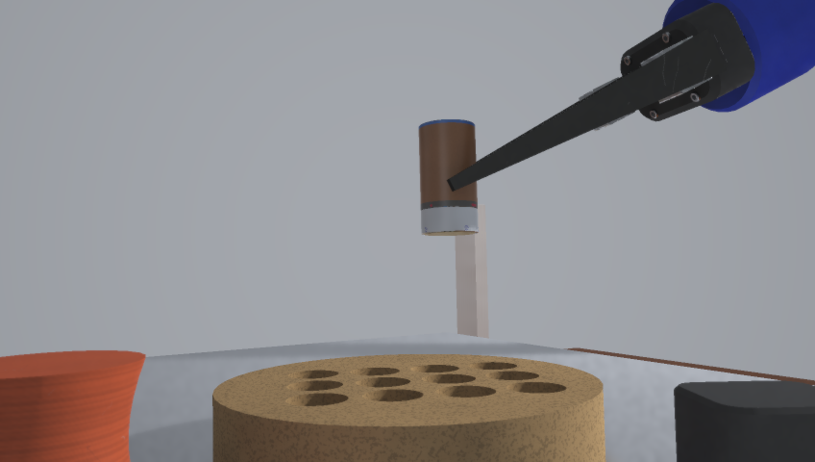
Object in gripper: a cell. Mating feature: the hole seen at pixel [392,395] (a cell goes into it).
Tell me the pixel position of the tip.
[449, 234]
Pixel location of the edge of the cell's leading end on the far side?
[448, 236]
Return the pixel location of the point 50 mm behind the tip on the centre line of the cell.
[446, 125]
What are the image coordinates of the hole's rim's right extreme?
[423, 394]
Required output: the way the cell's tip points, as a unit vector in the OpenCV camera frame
[0.02, 1.00, -0.08]
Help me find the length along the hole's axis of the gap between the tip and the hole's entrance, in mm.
69.7 mm
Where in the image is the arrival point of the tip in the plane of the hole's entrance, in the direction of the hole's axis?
[453, 389]
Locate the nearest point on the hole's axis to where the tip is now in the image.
[389, 234]
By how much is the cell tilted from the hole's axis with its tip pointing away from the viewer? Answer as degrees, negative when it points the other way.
-1
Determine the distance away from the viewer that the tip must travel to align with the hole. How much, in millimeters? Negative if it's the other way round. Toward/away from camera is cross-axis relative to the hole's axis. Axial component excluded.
-11.6
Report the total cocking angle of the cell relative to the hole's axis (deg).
1 deg
